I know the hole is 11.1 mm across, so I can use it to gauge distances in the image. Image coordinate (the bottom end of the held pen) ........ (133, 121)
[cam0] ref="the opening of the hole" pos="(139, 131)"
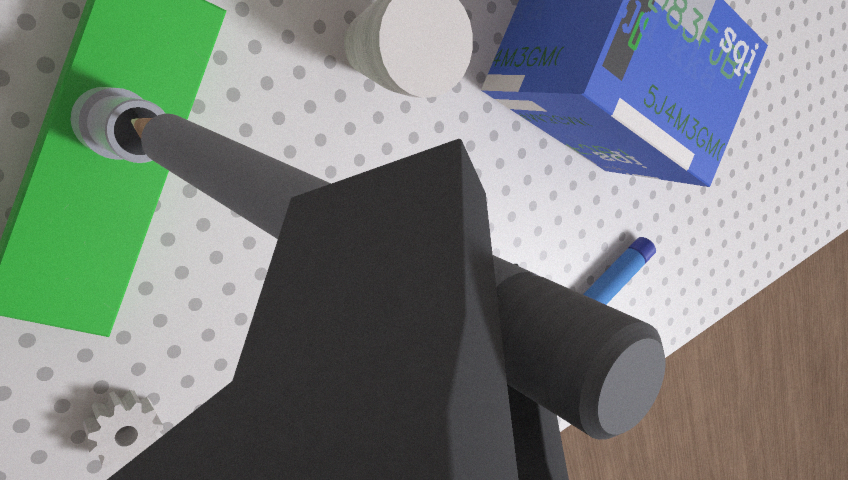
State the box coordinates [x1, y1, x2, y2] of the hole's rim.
[113, 107, 164, 155]
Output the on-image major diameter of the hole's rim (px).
51
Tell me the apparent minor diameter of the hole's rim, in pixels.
47
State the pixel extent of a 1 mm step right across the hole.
4.5
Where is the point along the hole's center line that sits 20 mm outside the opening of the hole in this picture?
(158, 137)
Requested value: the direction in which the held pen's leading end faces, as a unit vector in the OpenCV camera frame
[-0.60, -0.28, 0.75]
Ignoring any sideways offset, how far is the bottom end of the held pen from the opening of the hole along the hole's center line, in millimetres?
Unclear when looking along the axis: probably 0 to 19 mm. A look from the side would settle it.
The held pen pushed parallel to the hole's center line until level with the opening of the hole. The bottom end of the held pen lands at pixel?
(131, 120)
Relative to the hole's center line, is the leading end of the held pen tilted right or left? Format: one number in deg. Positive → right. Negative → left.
-5
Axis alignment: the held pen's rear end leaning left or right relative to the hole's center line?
Right
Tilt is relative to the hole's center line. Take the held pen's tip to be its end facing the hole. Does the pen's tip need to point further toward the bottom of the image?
Yes
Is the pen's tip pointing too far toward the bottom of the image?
No
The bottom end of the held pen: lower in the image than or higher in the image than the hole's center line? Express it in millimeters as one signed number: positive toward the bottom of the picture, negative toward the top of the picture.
-2.5
